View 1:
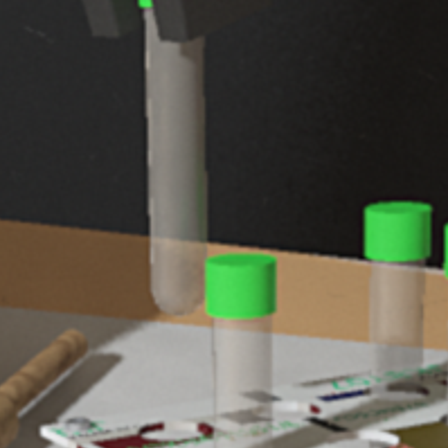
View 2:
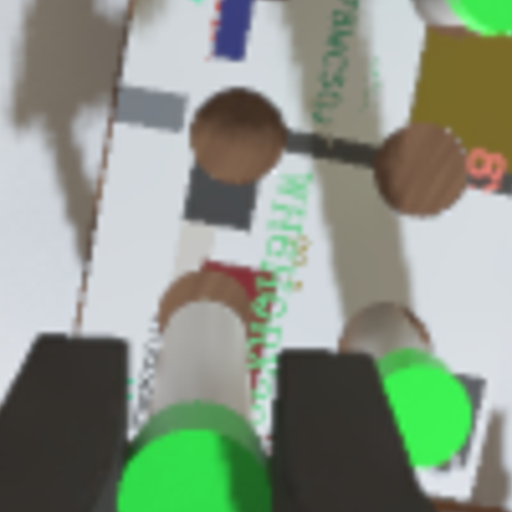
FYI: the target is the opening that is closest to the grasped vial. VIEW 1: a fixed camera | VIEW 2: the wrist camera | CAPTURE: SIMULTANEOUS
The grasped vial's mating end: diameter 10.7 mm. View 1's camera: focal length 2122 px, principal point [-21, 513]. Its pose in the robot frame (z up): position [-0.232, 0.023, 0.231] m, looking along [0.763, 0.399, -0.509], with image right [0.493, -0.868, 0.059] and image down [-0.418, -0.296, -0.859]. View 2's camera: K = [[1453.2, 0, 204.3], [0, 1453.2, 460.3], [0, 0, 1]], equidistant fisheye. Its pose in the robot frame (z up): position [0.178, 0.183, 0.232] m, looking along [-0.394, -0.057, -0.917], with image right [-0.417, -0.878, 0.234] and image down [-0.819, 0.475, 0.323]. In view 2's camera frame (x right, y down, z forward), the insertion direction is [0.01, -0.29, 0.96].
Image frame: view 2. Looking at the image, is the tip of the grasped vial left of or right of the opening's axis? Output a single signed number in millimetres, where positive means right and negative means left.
0.3

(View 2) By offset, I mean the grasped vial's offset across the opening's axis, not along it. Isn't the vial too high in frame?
Yes

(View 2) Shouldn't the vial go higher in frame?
No
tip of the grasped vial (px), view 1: [180, 314]
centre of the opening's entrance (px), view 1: [172, 430]
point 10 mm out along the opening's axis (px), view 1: [171, 381]
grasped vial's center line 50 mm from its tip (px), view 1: [175, 53]
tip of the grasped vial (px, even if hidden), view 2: [205, 334]
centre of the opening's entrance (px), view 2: [205, 316]
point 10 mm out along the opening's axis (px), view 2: [204, 330]
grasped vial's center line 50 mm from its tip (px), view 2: [198, 442]
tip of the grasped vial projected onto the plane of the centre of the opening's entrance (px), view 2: [207, 301]
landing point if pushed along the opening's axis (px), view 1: [182, 428]
